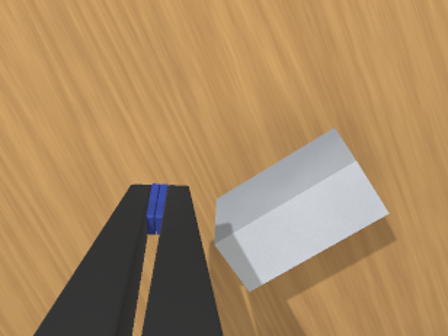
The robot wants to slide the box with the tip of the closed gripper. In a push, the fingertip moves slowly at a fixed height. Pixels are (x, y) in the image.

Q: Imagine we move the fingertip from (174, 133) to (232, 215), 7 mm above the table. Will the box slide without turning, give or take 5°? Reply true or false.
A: false
